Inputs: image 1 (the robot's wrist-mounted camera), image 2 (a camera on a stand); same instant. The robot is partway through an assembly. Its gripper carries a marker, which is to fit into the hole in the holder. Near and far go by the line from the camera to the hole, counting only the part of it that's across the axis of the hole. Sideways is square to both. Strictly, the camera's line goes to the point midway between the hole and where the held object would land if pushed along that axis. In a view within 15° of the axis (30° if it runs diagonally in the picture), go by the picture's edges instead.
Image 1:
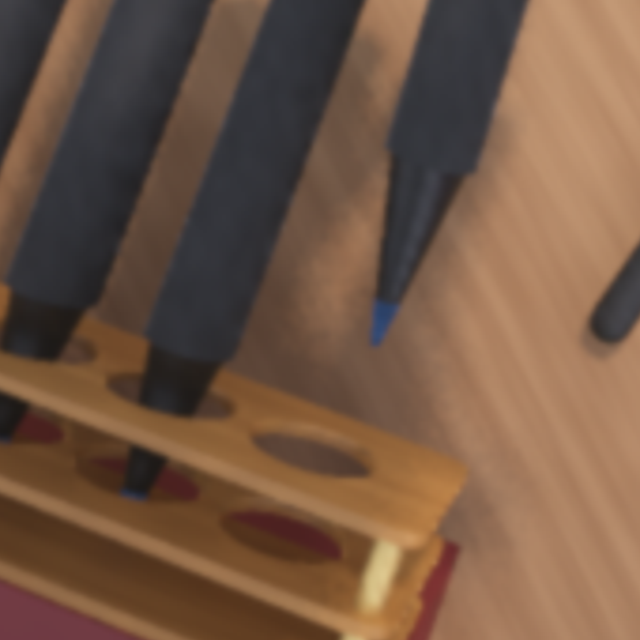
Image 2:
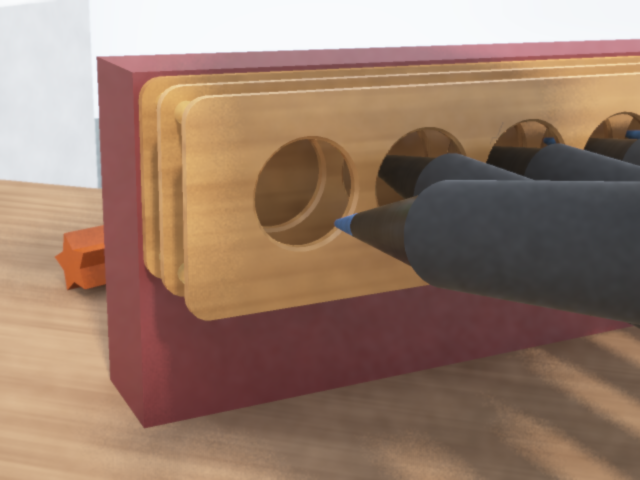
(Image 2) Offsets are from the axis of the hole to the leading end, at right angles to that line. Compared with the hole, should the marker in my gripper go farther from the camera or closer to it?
It should go farther from the camera.
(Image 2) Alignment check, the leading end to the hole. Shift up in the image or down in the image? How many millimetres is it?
Up, 2 mm
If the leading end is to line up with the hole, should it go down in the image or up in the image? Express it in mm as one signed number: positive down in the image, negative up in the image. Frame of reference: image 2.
-2
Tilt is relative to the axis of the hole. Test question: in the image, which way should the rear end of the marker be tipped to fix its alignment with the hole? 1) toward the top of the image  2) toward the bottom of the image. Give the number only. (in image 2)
2
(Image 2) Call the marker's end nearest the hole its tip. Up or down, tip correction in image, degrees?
Up 11.0°
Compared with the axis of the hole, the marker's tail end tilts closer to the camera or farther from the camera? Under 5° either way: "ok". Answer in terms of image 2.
Closer
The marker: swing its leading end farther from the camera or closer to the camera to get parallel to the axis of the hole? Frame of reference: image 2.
Closer
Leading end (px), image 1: (374, 344)
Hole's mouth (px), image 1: (314, 448)
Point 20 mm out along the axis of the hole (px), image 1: (352, 342)
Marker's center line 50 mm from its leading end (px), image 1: (453, 84)
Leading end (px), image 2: (338, 223)
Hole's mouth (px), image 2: (307, 194)
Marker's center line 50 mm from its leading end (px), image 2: (505, 239)
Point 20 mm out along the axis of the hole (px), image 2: (354, 219)
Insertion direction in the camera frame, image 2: [-0.46, -0.28, 0.84]
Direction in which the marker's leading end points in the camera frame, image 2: [-0.46, -0.06, 0.89]
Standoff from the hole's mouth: 21 mm
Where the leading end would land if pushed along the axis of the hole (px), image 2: (289, 196)
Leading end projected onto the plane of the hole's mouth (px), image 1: (334, 456)
